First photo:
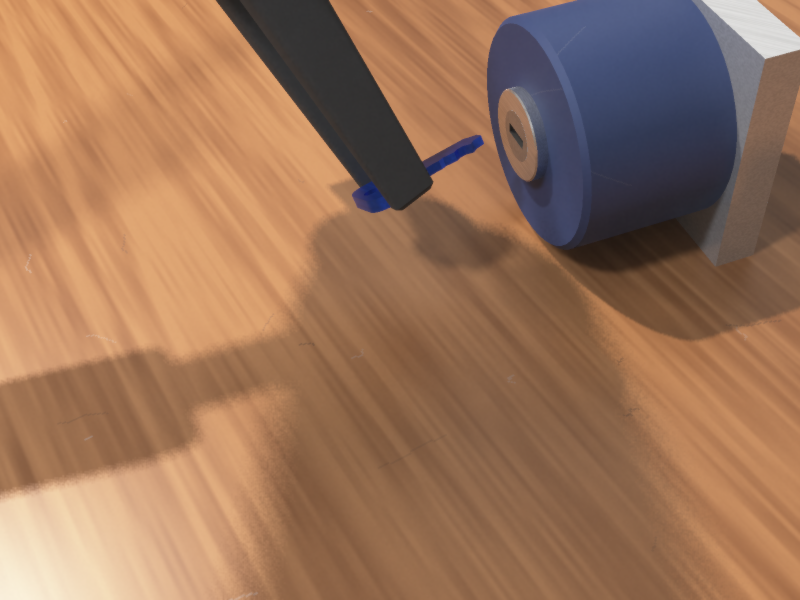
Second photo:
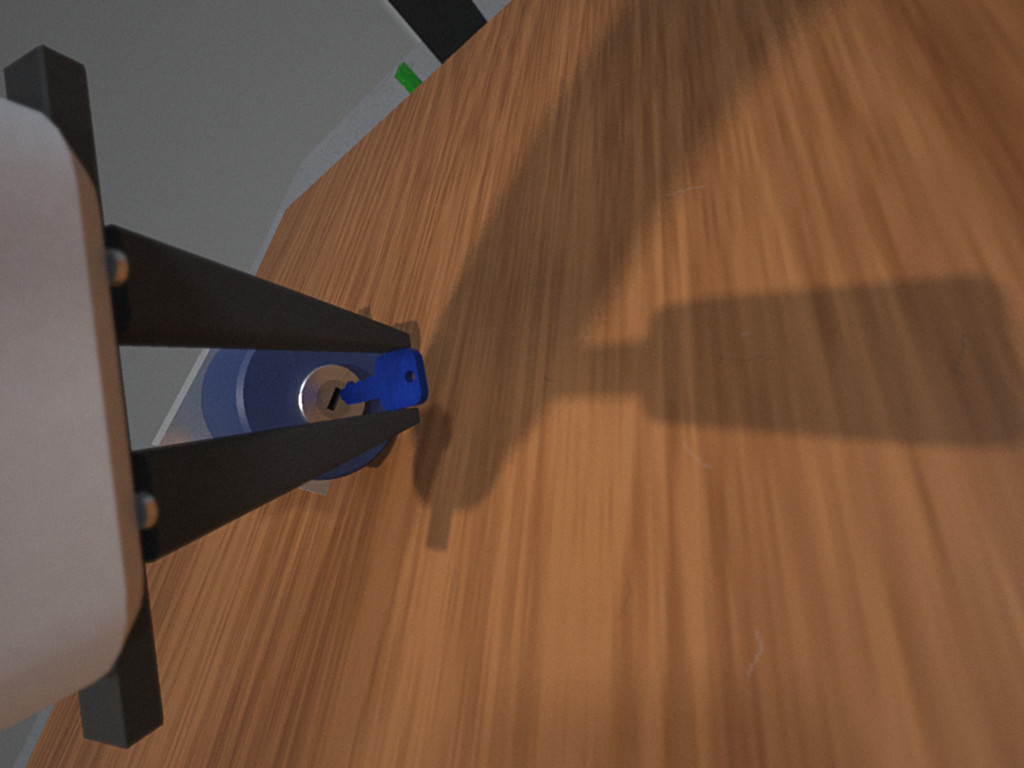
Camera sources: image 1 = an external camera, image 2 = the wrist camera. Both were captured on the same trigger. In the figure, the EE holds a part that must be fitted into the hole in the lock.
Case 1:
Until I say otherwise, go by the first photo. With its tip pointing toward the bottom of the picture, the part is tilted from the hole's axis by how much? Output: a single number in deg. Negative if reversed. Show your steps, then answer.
Tip at [480, 139]
30 mm back along its center line: [384, 191]
If it were straight, that would be at [373, 168]
The difference has a component of 25.6 px toward the bottom of the picture
At about 3.9 px/mm, that's 25.6 / 3.9 = 6.6 mm
Its back end leans asin(6.6 / 30) = 13° that way, so its tip points toward the top of the picture
Answer: -13

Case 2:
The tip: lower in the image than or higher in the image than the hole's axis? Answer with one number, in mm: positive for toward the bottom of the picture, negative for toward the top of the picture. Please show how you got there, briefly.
Tip at [480, 139], hole at [516, 136]
Gap along the axis ≈ 10.5 mm
Pushed straight in, it lands at [517, 129]
Its miss has a component of 6.4 px toward the top of the picture
Scale that way ≈ 3.77 px/mm
Offset = 6.4 / 3.77 = 1.7 mm
Answer: -1.7

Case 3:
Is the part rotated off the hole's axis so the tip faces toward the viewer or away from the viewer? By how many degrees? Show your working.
If it were straight, the part would be seen about 72° from end-on
It's seen about 68° from end-on
Its back end leans 72 - 68 = 4° toward the viewer, so its tip points away from the viewer
Answer: away, 4 deg

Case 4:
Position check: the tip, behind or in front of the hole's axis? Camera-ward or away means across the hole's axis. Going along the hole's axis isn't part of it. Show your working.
The first photo: tip at [480, 139], hole at [516, 136]
The second photo: tip at [343, 394], hole at [334, 399]
Let g be the gap along the axis, d the offset away from the first photo's camera, and s the offset downward in the first photo
s ≈ -1.7 mm
In the first photo it looks 9.3 mm out along the axis: 0.94 g + 0.34 d = 9.3
In the second photo it looks -1.4 mm across the axis (down is positive): 0.97 d - 0.25 s = -1.4
Solving: g = 10.6 mm, d = -1.9 mm
Answer: in front

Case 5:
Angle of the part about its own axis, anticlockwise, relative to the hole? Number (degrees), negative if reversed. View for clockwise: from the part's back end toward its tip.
+30

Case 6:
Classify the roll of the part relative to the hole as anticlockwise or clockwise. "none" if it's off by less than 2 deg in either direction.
anticlockwise
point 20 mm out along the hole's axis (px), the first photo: [446, 155]
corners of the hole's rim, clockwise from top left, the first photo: [509, 122], [523, 141], [522, 149], [509, 131]
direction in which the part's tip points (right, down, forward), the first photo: [0.84, -0.49, 0.24]
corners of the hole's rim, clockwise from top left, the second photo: [335, 386], [342, 390], [333, 411], [326, 408]
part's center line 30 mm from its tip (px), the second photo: [405, 378]
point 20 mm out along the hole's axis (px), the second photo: [363, 397]
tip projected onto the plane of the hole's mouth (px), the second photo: [328, 395]
